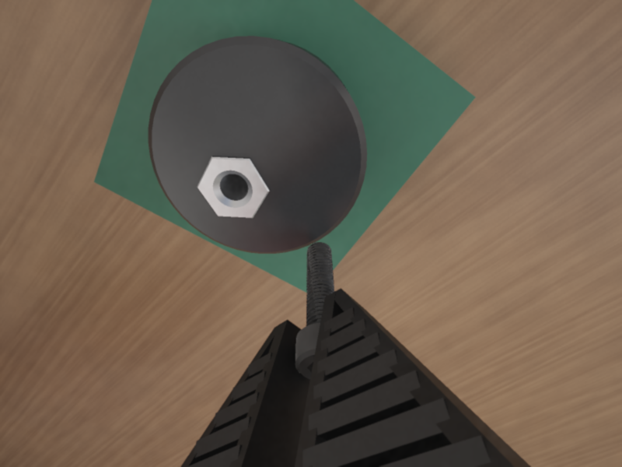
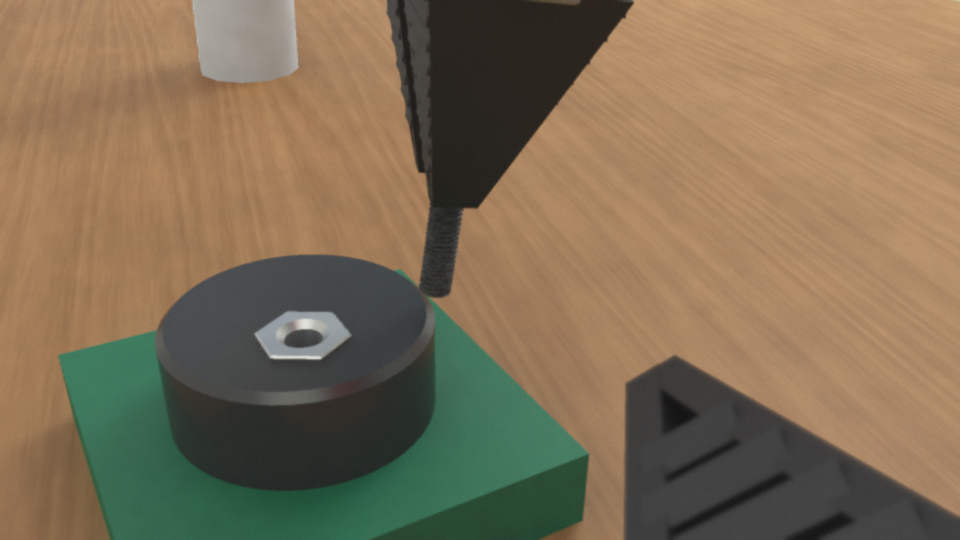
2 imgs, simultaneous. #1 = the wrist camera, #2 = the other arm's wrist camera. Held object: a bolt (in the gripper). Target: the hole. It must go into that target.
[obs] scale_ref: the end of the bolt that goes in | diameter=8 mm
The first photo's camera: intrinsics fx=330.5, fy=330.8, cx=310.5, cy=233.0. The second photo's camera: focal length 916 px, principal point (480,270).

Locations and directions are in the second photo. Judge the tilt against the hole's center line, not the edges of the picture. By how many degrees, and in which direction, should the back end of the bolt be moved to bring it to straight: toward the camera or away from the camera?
2°, away from the camera
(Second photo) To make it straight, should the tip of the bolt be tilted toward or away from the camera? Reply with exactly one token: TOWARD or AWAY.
TOWARD
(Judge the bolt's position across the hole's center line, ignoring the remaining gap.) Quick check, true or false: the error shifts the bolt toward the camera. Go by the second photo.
False
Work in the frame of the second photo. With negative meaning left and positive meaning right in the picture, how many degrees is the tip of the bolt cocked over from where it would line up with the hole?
-7°
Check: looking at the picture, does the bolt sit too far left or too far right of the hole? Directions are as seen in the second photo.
Too far right
